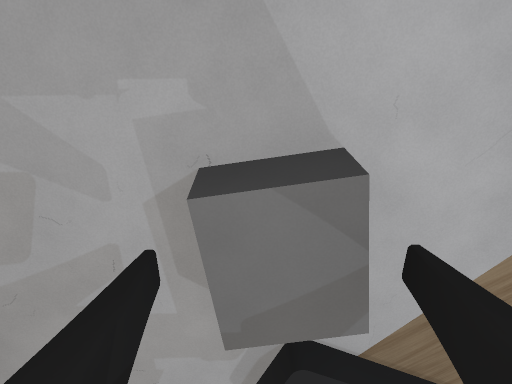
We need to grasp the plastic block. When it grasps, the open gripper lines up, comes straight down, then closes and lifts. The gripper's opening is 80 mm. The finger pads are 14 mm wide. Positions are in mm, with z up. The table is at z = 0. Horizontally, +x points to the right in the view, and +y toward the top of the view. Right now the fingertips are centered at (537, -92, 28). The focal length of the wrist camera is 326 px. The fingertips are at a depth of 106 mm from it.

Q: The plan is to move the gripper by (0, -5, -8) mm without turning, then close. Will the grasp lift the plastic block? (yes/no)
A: yes

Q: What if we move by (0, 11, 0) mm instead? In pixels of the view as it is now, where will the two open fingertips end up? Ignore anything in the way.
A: (153, 237) and (411, 232)

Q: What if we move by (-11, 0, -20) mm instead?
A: (142, 233) and (353, 229)
